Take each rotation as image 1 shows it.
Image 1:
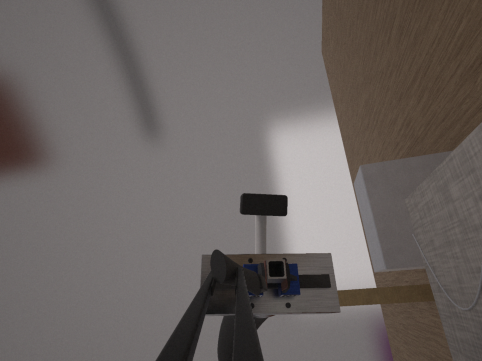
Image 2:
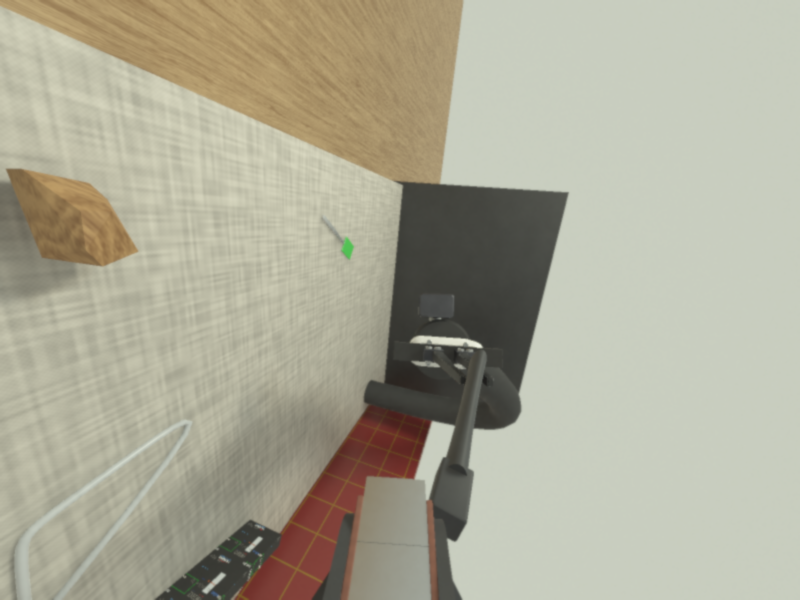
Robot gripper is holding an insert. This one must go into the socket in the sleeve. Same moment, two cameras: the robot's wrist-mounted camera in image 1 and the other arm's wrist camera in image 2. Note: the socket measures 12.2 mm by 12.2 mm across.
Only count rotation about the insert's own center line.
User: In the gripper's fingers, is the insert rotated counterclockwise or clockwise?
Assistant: Counterclockwise
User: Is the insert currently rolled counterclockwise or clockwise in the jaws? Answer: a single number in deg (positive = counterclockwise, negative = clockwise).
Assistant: 11.1
